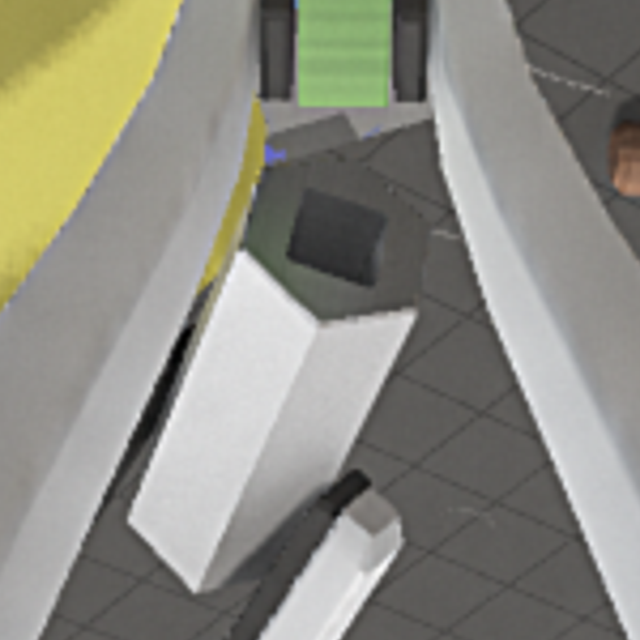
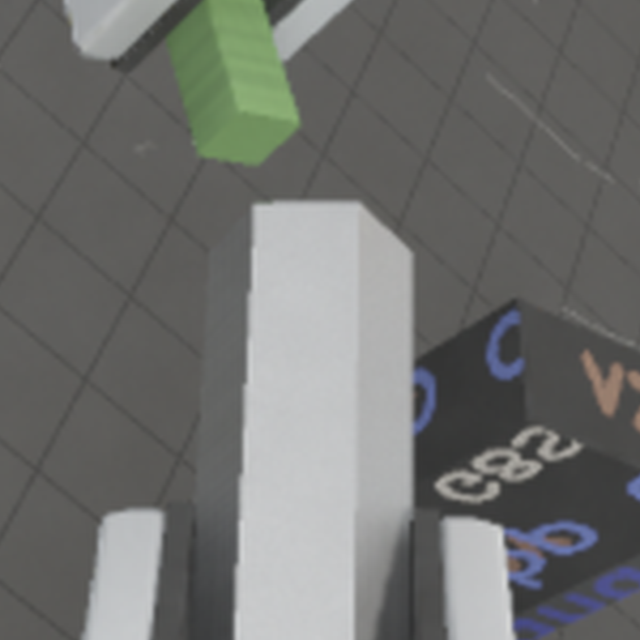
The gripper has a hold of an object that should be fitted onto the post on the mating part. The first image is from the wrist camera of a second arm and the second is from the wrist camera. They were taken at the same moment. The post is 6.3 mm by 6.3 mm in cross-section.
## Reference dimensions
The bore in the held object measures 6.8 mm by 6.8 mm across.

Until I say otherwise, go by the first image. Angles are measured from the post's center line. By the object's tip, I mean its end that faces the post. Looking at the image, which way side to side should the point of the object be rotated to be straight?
Left
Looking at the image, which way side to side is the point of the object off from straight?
Right
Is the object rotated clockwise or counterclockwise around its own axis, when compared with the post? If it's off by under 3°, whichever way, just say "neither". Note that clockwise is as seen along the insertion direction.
Counterclockwise
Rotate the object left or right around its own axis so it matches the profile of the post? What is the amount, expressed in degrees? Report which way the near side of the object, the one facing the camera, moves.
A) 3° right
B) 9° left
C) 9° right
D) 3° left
C
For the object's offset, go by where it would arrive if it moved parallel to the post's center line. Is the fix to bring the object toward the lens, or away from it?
Away from the lens, 3.1 mm.
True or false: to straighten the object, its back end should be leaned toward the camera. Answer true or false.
true
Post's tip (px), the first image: (343, 75)
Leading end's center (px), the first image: (338, 236)
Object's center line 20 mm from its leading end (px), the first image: (267, 393)
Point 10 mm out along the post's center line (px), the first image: (342, 180)
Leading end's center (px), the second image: (310, 249)
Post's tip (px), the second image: (249, 138)
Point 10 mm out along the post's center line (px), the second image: (280, 244)
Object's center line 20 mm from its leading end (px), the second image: (304, 485)
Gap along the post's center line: 12.4 mm
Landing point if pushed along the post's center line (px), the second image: (270, 116)
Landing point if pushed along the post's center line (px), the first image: (340, 106)
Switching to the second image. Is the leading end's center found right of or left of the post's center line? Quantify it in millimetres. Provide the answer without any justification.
2.1 mm right
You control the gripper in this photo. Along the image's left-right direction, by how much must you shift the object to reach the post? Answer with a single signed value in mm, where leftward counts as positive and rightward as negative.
+2.1 mm
